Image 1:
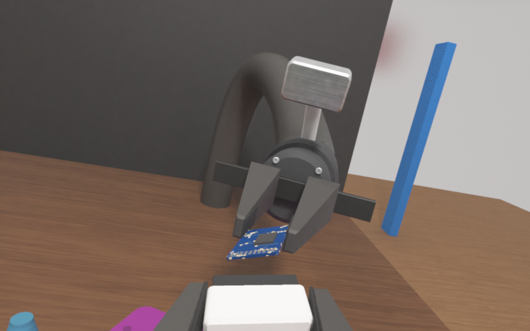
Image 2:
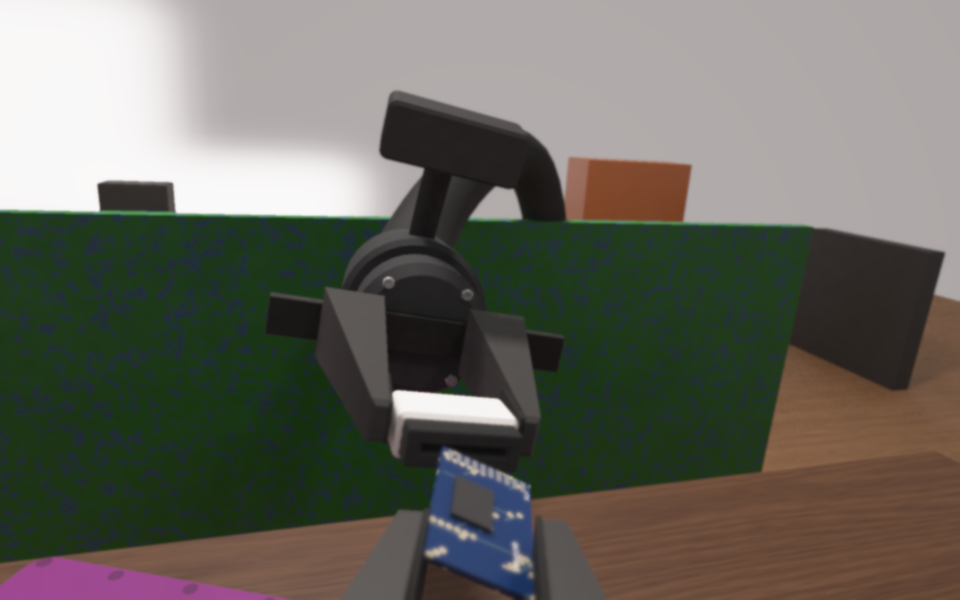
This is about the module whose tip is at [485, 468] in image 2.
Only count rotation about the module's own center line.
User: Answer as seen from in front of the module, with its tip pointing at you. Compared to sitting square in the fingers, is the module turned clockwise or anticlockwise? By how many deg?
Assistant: anticlockwise, 24 degrees
